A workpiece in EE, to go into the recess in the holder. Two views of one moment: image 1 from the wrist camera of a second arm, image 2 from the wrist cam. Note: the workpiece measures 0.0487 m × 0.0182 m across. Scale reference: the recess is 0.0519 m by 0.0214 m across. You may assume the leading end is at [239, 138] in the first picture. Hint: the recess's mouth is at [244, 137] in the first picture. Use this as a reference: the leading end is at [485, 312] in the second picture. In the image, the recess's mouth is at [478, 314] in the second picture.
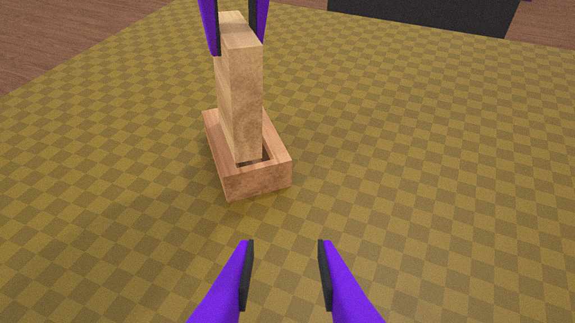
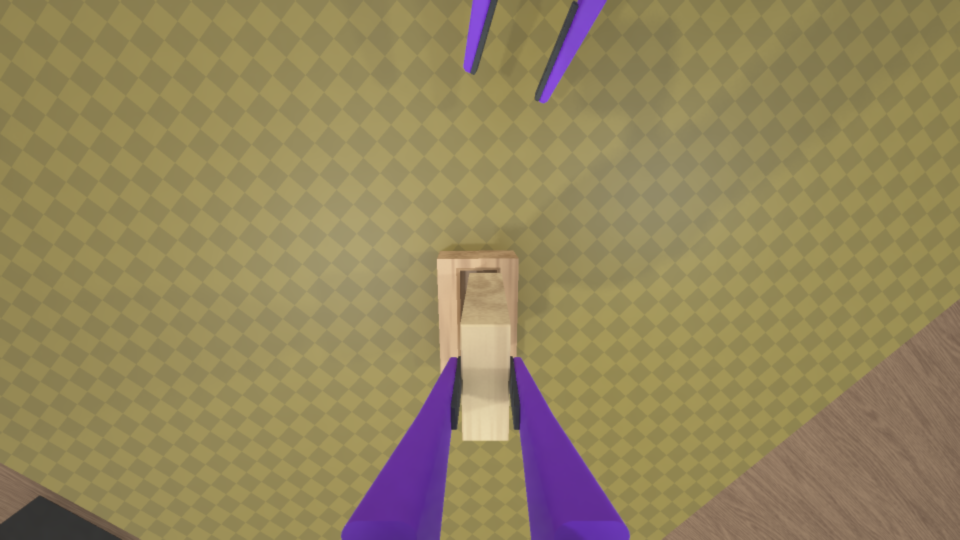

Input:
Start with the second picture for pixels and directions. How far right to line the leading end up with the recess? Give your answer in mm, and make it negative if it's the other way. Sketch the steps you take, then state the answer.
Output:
Leading end at [485, 312], recess at [478, 314]
Gap along the axis ≈ 0.6 mm
Pushed straight in, it lands at [485, 312]
Its miss has a component of 6.9 px right
Scale that way ≈ 1.7 px/mm
Offset = 6.9 / 1.7 = 4.1 mm
=> -4.1
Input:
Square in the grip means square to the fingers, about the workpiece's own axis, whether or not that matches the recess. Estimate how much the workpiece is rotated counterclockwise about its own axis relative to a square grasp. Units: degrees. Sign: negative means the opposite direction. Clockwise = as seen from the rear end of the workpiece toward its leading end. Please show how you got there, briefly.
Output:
Across its leading end, its midline runs from [471, 312] to [500, 312]
Square in the fingers, that would run from [471, 312] to [500, 312]
So it's rolled about 0°
=> 0
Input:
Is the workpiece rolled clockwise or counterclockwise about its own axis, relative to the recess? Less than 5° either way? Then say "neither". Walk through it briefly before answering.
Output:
Across its leading end, its midline runs from [471, 312] to [500, 312]
Matched to the recess, that would run from [471, 312] to [500, 312]
So it's rolled about 0°
=> neither
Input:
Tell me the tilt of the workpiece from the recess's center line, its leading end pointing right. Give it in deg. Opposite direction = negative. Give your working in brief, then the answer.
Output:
Leading end at [485, 312]
50 mm back along its center line: [485, 351]
If it were straight, that would be at [491, 351]
The difference has a component of 6.0 px left
At about 2.21 px/mm, that's 6.0 / 2.21 = 2.7 mm
Its rear end leans asin(2.7 / 50) = 3° that way, so its leading end points right
=> 3
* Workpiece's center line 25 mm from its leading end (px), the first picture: [237, 109]
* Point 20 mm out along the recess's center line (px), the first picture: [242, 114]
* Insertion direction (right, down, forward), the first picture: [0.00, 0.72, 0.69]
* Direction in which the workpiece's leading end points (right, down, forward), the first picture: [-0.05, 0.74, 0.68]
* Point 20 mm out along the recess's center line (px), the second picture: [480, 327]
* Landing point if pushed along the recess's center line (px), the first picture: [239, 139]
